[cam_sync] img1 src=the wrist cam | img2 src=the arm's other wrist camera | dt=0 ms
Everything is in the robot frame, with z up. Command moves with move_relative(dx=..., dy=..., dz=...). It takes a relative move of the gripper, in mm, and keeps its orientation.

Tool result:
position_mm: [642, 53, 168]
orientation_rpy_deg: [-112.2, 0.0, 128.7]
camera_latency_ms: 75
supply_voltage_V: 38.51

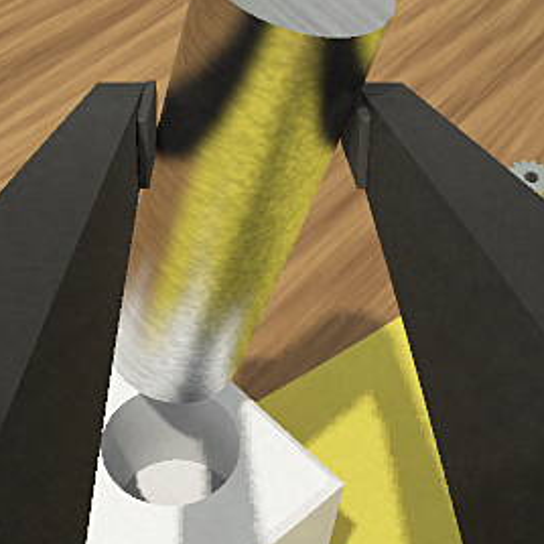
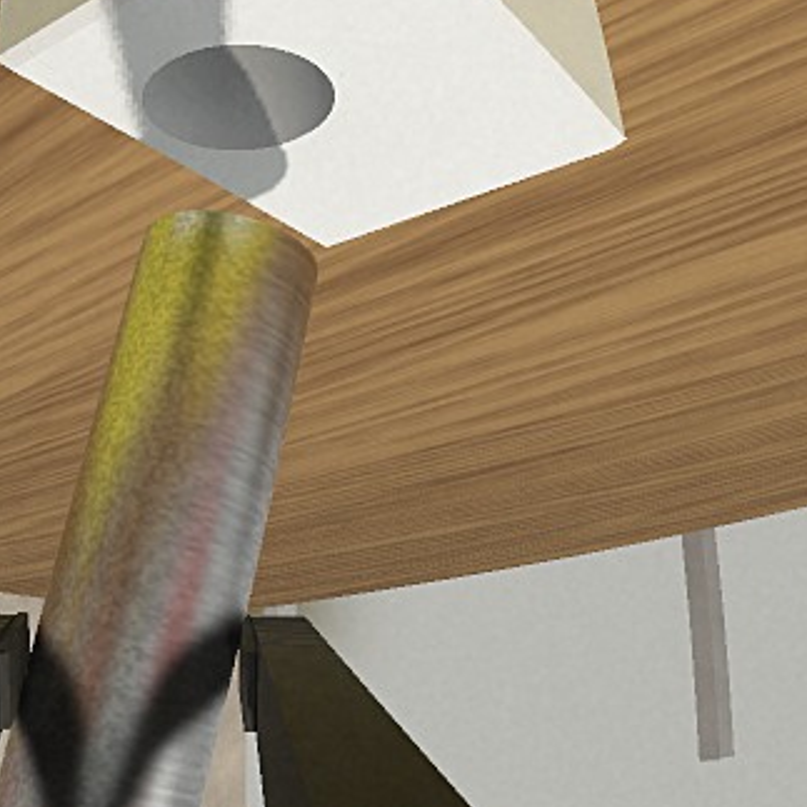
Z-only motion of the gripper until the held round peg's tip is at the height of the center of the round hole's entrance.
move_relative(dx=0, dy=0, dz=-19)
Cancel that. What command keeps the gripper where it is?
move_relative(dx=0, dy=0, dz=0)
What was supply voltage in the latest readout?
38.51 V
